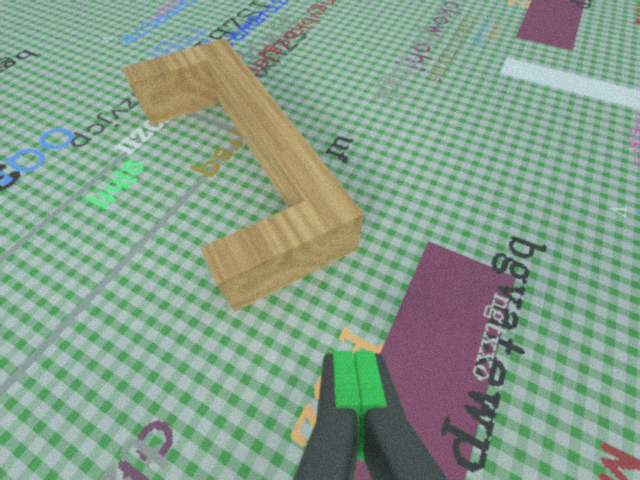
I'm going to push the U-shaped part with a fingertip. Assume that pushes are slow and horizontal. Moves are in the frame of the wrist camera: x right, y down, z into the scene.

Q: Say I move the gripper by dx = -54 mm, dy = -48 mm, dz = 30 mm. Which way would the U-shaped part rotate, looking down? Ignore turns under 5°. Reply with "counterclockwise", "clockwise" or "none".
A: clockwise

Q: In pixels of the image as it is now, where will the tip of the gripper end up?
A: [223, 237]
